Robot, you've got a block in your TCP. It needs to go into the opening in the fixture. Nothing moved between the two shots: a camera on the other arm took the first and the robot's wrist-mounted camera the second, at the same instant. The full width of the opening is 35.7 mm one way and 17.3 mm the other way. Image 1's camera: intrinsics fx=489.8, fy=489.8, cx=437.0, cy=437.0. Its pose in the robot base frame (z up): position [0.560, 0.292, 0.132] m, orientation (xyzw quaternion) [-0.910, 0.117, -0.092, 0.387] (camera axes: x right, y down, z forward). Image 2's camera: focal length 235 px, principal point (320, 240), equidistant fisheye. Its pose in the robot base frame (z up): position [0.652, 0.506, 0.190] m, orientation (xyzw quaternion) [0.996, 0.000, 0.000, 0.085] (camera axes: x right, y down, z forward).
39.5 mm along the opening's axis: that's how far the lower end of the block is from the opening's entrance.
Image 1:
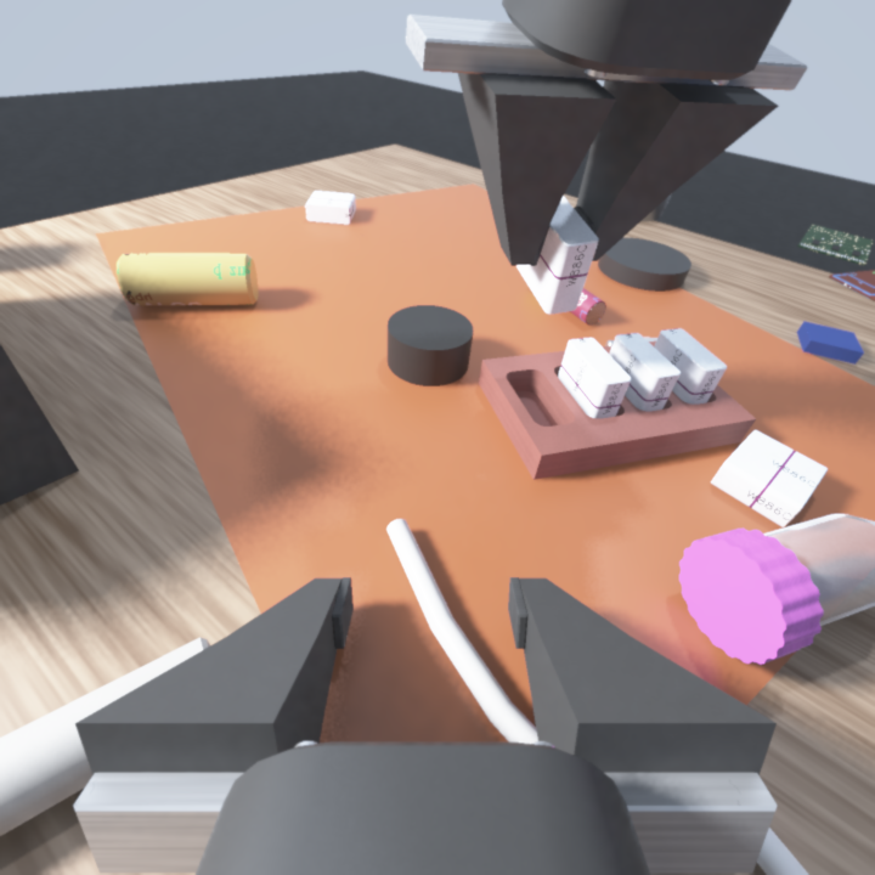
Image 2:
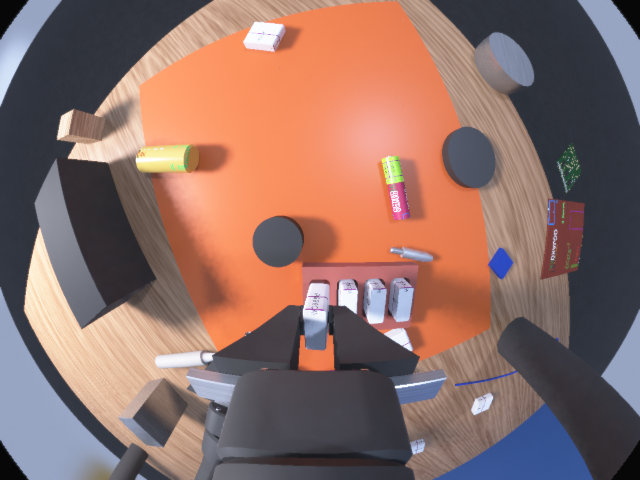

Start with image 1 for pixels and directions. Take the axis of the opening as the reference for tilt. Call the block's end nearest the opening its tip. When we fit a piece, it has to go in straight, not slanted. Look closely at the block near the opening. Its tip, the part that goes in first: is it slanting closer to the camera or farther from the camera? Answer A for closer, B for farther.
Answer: B
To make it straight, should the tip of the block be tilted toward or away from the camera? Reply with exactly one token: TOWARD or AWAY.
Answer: TOWARD
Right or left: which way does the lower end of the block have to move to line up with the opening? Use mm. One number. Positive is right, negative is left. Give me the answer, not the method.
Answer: 8.0
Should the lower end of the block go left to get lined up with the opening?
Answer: no
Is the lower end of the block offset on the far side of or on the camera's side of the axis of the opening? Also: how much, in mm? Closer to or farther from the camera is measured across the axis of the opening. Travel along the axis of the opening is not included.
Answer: far side, 12.8 mm
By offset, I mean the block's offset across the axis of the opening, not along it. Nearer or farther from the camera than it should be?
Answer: farther
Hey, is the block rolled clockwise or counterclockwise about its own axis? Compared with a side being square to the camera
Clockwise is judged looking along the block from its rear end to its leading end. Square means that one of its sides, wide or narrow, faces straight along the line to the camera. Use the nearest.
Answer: counterclockwise
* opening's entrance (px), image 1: (538, 396)
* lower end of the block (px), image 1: (545, 286)
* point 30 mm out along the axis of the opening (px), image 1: (557, 330)
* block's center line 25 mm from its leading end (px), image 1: (561, 222)
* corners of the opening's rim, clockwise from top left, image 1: (502, 372), (539, 368), (579, 422), (538, 428)
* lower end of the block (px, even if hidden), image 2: (319, 303)
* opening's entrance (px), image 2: (319, 299)
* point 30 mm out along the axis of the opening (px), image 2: (319, 317)
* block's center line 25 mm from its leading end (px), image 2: (315, 329)
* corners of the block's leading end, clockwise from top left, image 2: (310, 283), (329, 284), (328, 322), (311, 321)
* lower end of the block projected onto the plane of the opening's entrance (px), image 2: (319, 282)
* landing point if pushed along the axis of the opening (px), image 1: (524, 374)
